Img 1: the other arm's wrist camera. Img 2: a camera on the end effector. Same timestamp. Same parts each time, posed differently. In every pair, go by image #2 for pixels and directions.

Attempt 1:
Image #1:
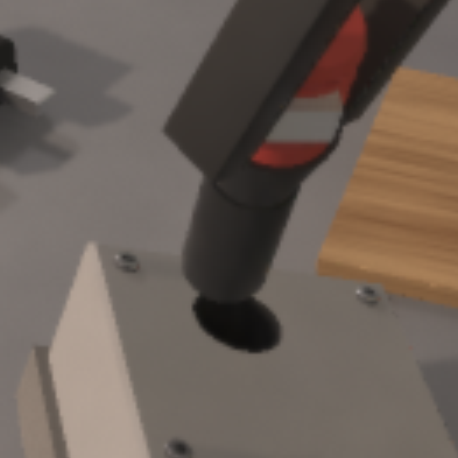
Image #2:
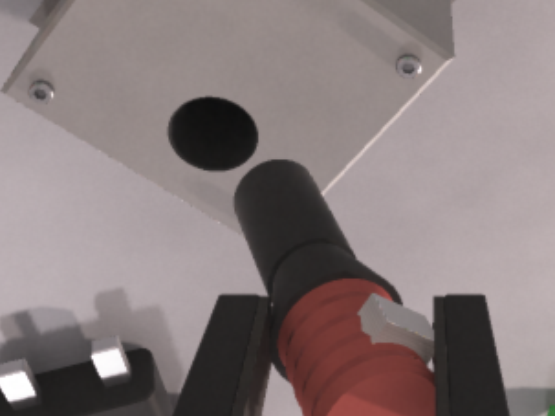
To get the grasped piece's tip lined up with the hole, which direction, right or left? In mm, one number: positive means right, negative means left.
-11.9
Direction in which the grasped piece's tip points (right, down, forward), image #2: [-0.35, -0.34, 0.87]
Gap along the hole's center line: 15.5 mm

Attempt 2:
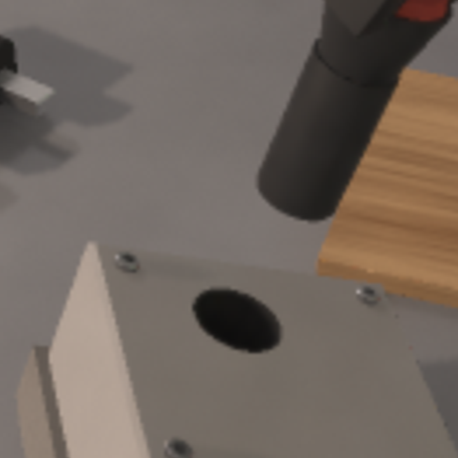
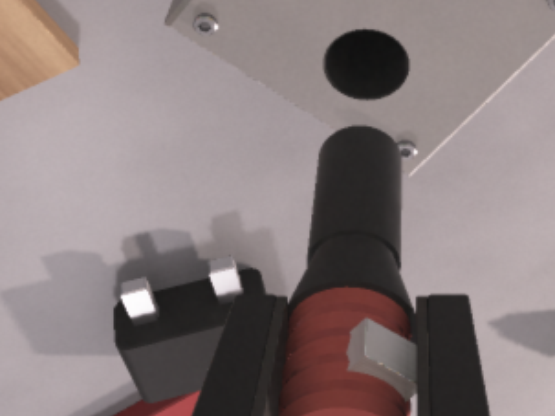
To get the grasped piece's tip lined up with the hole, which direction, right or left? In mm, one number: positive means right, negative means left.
0.0
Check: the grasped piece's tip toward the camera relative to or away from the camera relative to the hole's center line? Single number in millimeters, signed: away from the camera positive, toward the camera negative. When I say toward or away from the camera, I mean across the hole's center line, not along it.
0.0
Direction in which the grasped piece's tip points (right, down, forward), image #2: [0.00, -0.51, 0.86]
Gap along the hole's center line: 25.4 mm

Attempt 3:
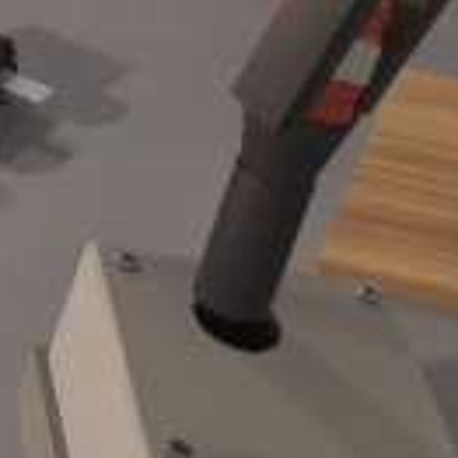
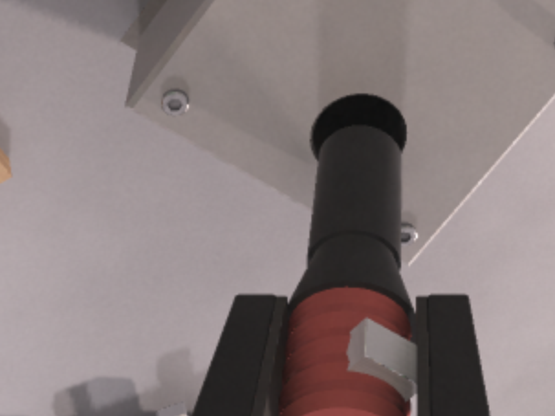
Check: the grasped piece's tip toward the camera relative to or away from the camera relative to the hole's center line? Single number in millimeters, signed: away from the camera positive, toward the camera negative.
+2.6
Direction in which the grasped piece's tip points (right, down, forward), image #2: [0.00, -0.51, 0.86]
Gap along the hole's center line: 1.8 mm
